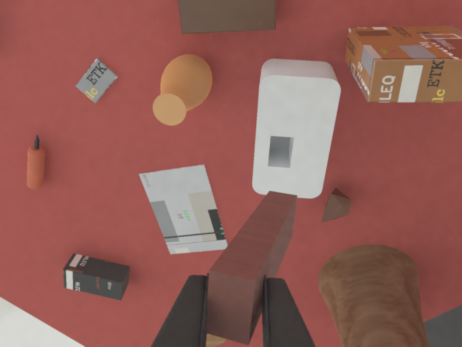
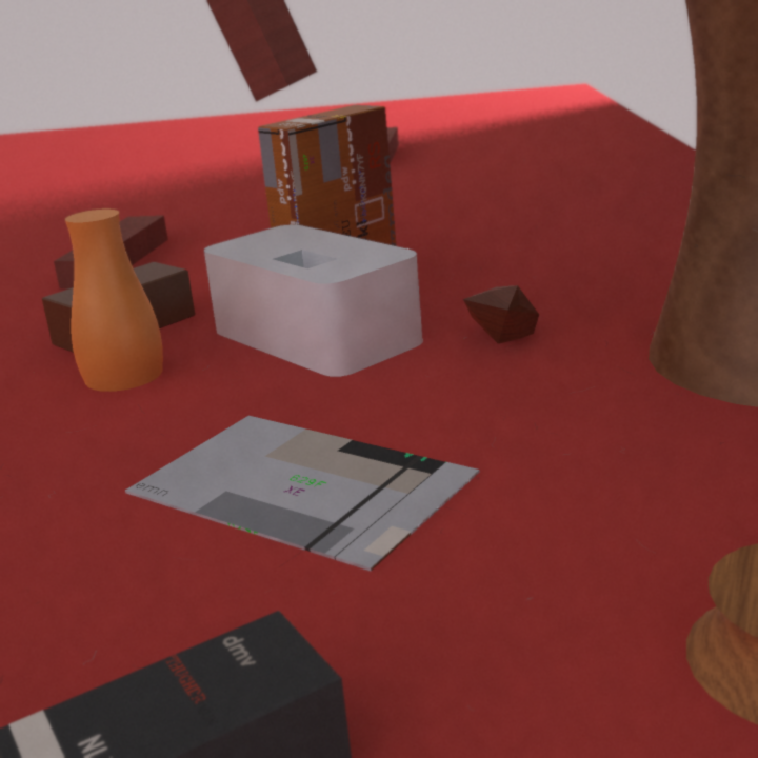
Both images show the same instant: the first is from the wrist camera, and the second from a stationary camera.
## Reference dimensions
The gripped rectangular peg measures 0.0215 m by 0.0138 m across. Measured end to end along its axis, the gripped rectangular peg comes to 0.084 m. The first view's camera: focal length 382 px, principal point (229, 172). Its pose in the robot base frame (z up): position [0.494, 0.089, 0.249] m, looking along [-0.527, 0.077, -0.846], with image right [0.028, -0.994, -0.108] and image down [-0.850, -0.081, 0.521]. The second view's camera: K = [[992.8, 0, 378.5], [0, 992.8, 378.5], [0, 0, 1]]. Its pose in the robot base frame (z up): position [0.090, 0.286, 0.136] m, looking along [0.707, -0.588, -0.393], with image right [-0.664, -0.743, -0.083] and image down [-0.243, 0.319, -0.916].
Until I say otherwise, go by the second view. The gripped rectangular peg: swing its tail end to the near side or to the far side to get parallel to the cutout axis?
Near side
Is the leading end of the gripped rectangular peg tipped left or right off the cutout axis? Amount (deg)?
Right, 20°
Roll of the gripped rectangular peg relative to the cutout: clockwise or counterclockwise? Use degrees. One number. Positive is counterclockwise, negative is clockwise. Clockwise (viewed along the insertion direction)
+1
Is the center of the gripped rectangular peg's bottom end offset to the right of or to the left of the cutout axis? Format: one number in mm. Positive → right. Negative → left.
+1
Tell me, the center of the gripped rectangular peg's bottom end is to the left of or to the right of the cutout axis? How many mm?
Right, 1 mm
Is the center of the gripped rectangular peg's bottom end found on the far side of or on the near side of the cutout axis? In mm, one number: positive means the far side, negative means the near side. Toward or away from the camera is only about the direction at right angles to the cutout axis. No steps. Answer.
-1
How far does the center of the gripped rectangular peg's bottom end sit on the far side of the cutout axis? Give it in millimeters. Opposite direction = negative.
-1
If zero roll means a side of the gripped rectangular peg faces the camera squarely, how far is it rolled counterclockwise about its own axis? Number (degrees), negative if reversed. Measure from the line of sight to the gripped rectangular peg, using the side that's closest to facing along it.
+36
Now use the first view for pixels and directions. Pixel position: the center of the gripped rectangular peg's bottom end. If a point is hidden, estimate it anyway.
(280, 213)
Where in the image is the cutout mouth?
(280, 152)
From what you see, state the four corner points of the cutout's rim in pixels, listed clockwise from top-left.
(270, 135), (294, 137), (289, 168), (267, 166)
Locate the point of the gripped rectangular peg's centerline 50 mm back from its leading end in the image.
(256, 257)
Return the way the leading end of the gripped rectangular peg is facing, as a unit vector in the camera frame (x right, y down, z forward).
[0.31, -0.23, 0.92]
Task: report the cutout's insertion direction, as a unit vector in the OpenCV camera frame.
[0.11, -0.52, 0.85]
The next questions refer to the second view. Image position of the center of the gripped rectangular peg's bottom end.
(286, 87)
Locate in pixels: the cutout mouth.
(304, 258)
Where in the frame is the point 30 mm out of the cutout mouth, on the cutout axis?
(295, 178)
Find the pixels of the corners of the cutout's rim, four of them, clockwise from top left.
(271, 259), (301, 249), (338, 258), (307, 268)
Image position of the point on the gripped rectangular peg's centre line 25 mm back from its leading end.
(253, 17)
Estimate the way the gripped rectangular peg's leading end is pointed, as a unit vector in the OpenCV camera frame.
[0.42, 0.86, 0.29]
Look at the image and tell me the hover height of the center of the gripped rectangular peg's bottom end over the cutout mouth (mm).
62 mm
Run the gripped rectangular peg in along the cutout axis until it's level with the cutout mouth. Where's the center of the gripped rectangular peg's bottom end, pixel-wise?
(306, 259)
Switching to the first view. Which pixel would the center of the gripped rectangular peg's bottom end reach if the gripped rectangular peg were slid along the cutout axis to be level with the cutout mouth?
(280, 153)
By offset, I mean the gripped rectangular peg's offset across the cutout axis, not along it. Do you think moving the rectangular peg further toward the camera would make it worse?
No
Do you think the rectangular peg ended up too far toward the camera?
No
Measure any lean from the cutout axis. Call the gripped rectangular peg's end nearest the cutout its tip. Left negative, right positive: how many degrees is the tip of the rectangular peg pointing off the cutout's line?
10°
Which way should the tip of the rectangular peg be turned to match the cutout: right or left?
Left
